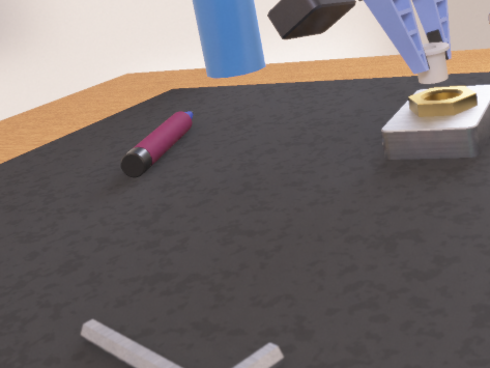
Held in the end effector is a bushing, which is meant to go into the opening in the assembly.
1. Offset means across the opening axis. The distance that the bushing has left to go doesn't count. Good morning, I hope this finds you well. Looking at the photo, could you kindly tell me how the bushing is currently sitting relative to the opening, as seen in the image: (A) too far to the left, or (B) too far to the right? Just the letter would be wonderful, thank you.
A
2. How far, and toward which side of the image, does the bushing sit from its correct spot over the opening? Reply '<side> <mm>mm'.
left 4.1mm
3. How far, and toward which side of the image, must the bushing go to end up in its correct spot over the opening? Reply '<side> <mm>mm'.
right 4.1mm
